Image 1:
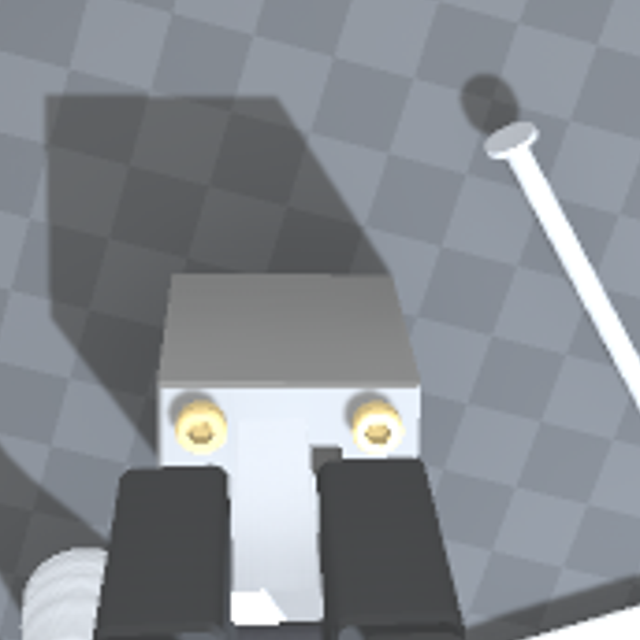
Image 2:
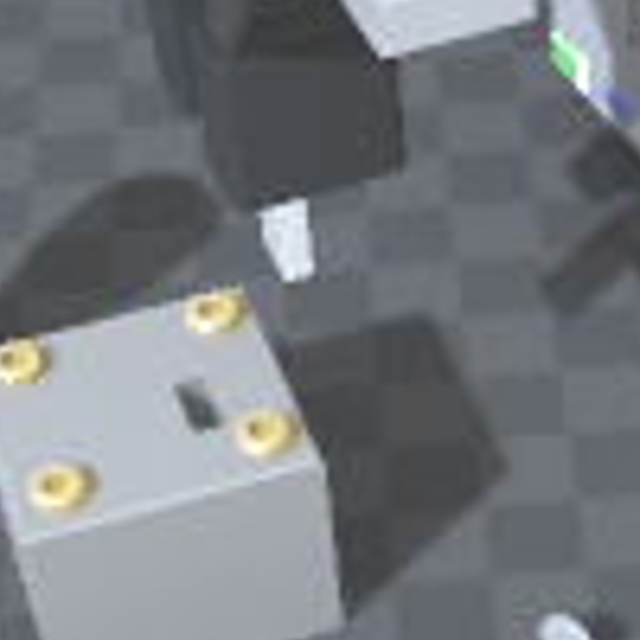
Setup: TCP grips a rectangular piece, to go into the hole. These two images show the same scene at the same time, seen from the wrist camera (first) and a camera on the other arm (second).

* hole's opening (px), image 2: x=199, y=403
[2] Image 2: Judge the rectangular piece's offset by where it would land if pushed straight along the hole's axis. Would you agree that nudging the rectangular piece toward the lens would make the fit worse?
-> No
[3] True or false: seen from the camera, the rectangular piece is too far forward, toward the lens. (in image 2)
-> False
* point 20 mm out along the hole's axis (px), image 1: x=318, y=580
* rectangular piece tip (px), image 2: x=288, y=256
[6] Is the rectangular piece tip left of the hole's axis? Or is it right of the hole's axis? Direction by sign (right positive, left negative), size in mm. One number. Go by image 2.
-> 12
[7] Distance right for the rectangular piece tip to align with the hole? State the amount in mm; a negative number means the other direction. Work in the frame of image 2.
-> -12
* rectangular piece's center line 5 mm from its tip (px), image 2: x=284, y=222
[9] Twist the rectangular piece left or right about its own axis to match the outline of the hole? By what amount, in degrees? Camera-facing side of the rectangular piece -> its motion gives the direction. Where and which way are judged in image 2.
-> left, 2.8°
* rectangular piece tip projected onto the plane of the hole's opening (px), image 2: x=299, y=346
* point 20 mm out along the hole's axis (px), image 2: x=177, y=270
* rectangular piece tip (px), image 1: x=271, y=432
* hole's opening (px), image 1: x=307, y=460
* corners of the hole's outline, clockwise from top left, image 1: x=272, y=446, x=343, y=446, x=342, y=475, x=272, y=474
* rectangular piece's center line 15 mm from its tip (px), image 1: x=274, y=528
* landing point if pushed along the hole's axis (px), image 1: x=268, y=363
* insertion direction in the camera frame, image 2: [0.03, 0.68, 0.74]
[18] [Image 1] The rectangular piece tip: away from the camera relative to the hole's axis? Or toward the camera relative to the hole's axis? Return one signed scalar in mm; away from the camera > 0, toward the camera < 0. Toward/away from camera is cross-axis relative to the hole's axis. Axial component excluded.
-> -14
